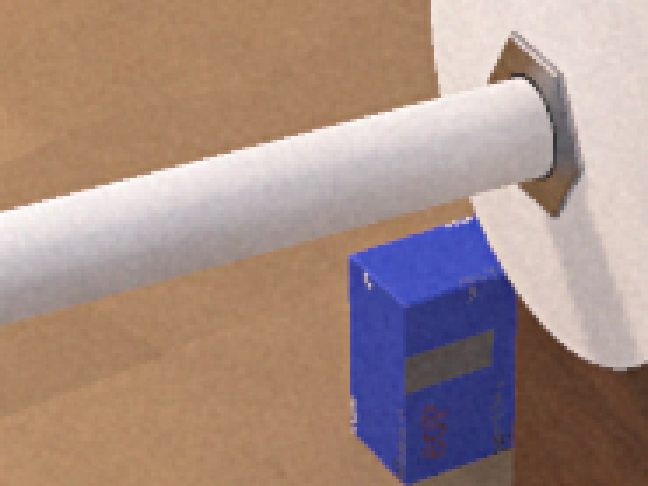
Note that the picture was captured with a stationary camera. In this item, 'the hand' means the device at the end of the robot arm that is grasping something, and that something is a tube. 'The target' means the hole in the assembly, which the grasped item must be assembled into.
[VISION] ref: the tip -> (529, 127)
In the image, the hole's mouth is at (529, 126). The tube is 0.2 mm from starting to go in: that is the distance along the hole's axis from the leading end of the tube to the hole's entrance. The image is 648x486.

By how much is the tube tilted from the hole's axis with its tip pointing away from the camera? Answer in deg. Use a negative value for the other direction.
0
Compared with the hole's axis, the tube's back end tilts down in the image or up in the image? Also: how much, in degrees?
0°
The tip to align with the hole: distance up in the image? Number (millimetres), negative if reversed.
0.1
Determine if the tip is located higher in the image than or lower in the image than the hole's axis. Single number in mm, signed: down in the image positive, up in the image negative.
0.1
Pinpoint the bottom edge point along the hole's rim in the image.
(544, 180)
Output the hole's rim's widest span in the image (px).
111
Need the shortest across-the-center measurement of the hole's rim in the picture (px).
48
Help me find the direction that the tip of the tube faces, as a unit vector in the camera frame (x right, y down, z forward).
[0.87, -0.29, 0.41]
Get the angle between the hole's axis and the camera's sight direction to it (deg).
64
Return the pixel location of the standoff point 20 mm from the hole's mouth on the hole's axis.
(419, 156)
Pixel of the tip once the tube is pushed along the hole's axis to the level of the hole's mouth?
(529, 127)
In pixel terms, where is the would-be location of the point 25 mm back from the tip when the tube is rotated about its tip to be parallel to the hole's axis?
(390, 164)
